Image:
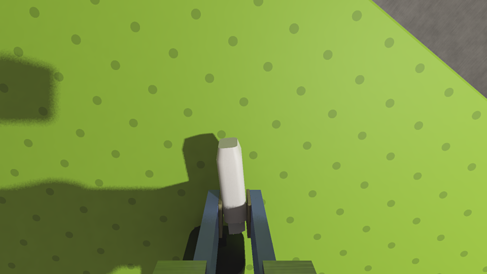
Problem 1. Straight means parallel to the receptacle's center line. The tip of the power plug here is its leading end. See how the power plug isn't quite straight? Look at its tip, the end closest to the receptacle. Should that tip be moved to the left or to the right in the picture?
Left
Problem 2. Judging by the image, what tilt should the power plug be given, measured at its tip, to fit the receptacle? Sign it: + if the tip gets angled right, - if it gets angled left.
-9.8°
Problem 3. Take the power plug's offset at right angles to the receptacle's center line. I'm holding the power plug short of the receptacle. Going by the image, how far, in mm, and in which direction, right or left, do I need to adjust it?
10.0 mm, left
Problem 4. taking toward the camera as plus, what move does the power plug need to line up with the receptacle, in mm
+1.3 mm
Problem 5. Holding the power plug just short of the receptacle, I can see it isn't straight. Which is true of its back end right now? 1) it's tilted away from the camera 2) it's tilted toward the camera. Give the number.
2
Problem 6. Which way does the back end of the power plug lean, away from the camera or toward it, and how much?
Toward the camera, 4.5 degrees.
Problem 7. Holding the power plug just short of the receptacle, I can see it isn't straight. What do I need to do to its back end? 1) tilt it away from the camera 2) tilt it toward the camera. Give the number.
1
